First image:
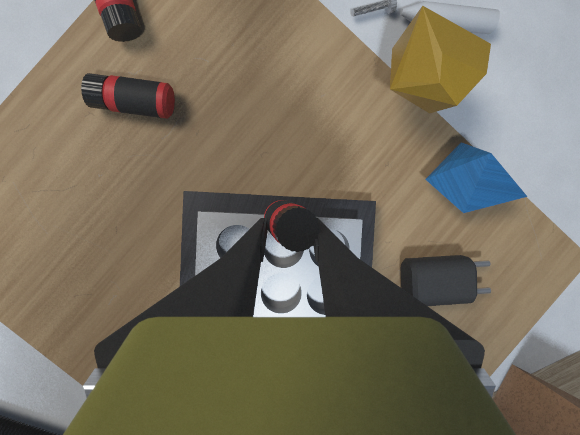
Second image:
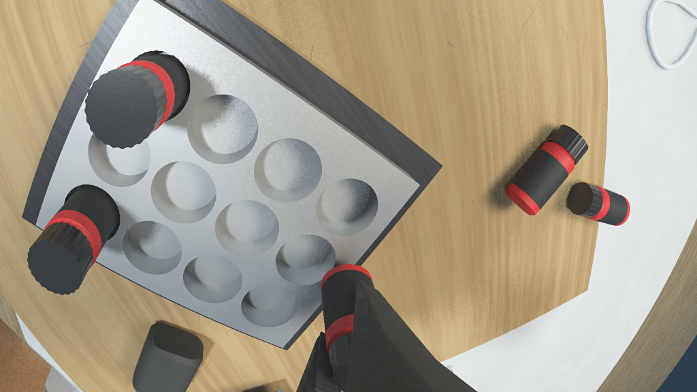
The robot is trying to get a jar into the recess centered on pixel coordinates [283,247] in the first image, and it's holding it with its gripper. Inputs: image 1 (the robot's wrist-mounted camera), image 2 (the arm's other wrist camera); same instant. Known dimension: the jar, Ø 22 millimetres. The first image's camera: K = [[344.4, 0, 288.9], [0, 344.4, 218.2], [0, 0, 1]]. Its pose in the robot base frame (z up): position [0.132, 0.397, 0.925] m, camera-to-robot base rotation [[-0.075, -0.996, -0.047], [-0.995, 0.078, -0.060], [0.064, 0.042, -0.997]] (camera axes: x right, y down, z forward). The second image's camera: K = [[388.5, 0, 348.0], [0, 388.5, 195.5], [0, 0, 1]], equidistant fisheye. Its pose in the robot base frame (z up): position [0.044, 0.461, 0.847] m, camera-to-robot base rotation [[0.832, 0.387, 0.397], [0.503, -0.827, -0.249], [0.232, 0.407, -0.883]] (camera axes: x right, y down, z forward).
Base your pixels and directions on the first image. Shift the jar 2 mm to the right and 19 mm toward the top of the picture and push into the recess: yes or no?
No. That move goes the wrong way. Tilt the jar's rear end 6° to the left and 4° toward the top of the picture, pivoting on its leading end. Move the jar 2 mm to the right and 19 mm toward the bottom of the picture. Then push it straight in.
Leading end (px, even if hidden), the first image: [281, 218]
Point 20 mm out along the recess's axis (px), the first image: [285, 252]
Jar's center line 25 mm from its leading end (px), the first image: [288, 223]
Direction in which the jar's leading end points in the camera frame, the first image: [-0.17, -0.11, 0.98]
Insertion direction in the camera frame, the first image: [-0.06, -0.04, 1.00]
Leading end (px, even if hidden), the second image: [346, 281]
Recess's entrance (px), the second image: [306, 260]
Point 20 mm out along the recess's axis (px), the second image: [313, 289]
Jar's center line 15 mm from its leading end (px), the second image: [350, 305]
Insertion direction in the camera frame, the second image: [-0.23, -0.41, 0.88]
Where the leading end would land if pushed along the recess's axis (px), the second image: [343, 274]
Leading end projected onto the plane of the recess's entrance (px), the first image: [281, 217]
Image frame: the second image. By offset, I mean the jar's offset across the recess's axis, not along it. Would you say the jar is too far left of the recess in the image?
No
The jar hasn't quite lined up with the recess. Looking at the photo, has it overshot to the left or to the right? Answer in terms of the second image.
It has overshot to the right.
